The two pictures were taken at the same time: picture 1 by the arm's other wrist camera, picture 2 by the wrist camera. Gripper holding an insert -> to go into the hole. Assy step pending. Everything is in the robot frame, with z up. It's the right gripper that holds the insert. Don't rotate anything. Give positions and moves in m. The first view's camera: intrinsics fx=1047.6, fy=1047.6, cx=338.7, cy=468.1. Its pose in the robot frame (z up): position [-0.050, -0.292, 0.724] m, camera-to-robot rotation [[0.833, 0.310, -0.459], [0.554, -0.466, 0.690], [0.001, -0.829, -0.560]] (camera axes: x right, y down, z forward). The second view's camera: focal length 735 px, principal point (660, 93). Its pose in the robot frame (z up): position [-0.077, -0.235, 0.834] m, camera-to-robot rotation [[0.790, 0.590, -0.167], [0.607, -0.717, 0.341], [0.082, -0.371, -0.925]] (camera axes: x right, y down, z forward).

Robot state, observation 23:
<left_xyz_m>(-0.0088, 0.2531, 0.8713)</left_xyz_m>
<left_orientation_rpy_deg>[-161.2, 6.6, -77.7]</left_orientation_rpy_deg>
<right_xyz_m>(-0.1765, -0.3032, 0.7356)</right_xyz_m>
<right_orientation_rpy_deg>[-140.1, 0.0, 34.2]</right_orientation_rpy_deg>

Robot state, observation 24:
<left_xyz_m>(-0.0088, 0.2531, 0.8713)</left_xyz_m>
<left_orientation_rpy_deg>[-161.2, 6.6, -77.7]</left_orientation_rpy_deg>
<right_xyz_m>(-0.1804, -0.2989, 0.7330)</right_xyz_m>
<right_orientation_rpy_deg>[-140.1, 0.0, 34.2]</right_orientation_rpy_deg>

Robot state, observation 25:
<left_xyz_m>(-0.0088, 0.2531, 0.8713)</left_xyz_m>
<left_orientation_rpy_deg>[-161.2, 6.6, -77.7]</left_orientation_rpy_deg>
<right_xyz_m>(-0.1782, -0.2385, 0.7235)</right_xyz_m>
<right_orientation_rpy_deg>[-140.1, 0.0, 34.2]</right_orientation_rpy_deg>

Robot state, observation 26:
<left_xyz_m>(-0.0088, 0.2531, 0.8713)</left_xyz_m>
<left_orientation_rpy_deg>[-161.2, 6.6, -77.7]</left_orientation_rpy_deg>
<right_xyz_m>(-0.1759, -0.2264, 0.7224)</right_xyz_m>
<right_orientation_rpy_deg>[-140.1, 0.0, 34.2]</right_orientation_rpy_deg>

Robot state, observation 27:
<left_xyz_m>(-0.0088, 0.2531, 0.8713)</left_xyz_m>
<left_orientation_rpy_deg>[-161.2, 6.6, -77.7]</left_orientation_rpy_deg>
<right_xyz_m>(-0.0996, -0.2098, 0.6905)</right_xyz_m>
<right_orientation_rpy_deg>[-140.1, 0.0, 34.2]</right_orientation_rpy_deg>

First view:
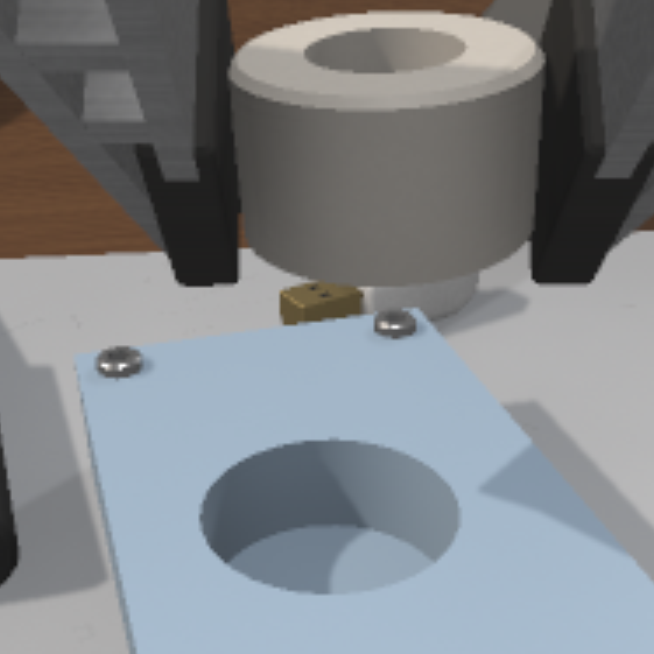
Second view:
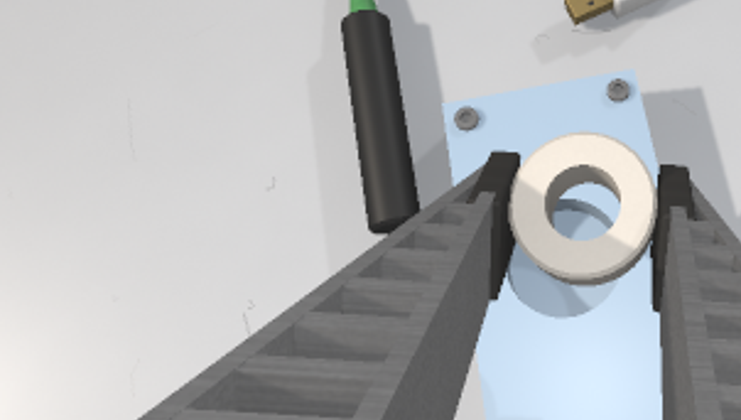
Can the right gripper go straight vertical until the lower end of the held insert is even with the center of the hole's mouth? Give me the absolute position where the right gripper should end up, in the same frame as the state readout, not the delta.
(-0.0996, -0.2098, 0.6596)
